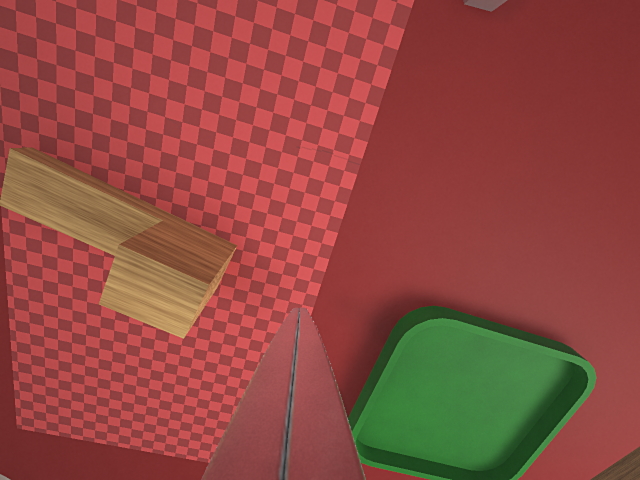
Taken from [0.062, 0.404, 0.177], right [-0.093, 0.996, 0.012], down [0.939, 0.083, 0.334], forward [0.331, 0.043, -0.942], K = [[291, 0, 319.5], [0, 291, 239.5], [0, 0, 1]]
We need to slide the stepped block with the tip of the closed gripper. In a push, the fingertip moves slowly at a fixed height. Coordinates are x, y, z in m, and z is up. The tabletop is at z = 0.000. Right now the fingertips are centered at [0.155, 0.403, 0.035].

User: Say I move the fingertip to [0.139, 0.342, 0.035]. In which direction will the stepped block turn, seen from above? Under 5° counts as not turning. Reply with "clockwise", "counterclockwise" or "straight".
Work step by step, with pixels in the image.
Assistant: The push goes from [300, 311] to [188, 277].
In the image, it goes mostly left.
The center of mass is at [148, 250]. Projected to the push's height, it's at [132, 261].
The push's line passes through the center of mass.
Pushing left, through the center of mass, slides it with almost no turn.
Answer: straight

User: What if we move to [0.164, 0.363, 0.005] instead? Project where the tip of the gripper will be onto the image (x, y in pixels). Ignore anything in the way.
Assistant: [242, 292]
